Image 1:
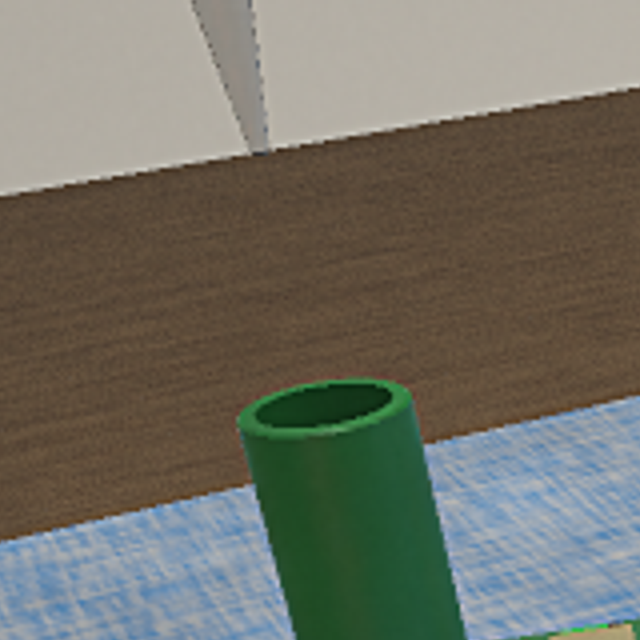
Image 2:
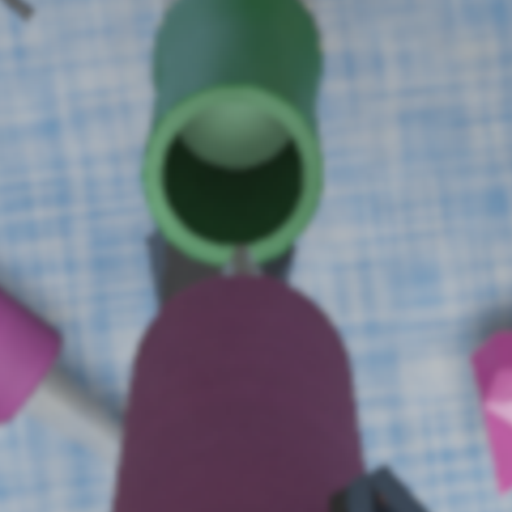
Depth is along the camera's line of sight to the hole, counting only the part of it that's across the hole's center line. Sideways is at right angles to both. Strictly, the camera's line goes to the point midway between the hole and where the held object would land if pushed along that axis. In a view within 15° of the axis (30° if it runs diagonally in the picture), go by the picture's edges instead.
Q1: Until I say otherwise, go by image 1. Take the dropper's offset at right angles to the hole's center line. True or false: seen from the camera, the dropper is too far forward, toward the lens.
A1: False
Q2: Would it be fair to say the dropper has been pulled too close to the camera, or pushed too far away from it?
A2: pushed
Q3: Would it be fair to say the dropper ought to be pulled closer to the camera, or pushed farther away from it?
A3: pulled
